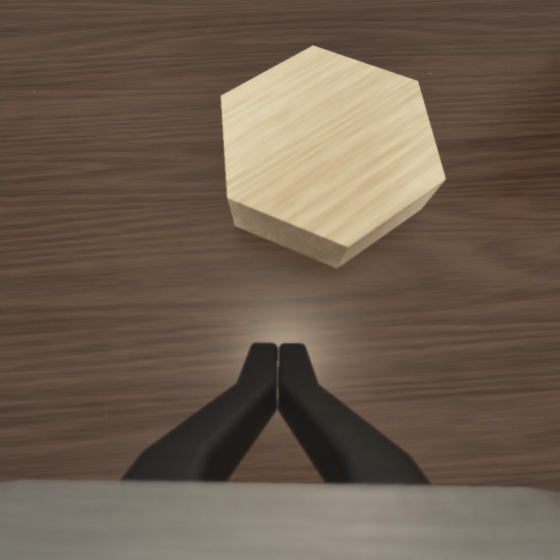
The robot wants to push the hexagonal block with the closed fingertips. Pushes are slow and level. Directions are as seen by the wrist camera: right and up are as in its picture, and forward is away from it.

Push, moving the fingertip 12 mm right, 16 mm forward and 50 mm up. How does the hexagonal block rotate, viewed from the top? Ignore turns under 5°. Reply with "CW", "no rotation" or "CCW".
no rotation

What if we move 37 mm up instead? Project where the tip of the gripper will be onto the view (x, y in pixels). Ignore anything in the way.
(278, 246)

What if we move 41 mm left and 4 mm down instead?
(154, 370)
